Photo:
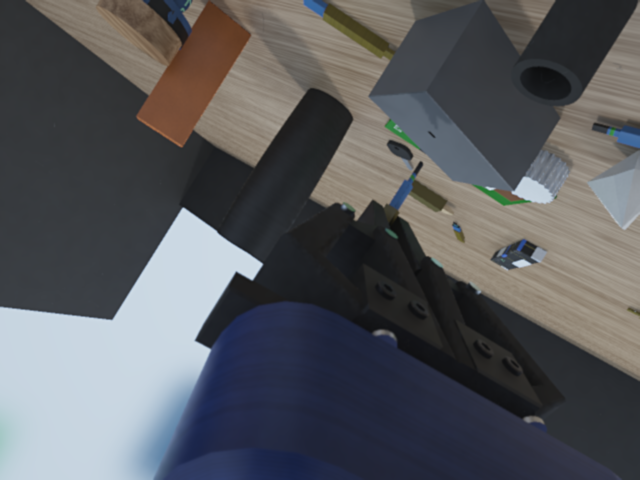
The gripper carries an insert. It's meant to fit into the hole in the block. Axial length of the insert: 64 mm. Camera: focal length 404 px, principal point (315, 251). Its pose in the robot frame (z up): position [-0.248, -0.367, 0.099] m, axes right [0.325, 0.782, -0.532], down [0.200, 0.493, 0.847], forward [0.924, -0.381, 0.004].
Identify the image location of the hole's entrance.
(431, 134)
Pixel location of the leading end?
(421, 162)
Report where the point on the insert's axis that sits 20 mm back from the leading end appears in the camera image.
(394, 206)
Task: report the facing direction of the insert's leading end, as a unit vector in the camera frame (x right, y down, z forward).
[0.52, -0.85, -0.09]
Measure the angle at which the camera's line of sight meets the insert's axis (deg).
77°
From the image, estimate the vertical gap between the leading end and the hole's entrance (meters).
0.0122 m
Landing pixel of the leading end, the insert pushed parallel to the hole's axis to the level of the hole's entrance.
(438, 136)
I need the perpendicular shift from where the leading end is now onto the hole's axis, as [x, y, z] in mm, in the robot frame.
[1.0, -3.0, 0.0]
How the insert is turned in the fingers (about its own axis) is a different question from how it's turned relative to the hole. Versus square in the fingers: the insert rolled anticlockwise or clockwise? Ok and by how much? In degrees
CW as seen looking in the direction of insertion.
Hard to tell from this view: probably between 13° anticlockwise and 60° anticlockwise. I'd look again from closer, or from another side.
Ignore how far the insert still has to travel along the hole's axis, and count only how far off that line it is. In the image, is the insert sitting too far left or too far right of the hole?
Right
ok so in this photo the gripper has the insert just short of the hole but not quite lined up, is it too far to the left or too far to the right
too far to the right
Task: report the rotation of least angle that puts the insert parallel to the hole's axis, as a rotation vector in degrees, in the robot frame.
[-1, -5, 0]
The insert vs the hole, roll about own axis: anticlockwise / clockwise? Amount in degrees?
Hard to tell from this view: somewhere between 66° clockwise and 19° clockwise. I'd look again from closer, or from another side.
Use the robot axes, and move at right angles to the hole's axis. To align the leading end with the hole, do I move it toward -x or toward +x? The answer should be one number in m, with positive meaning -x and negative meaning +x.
-0.0010
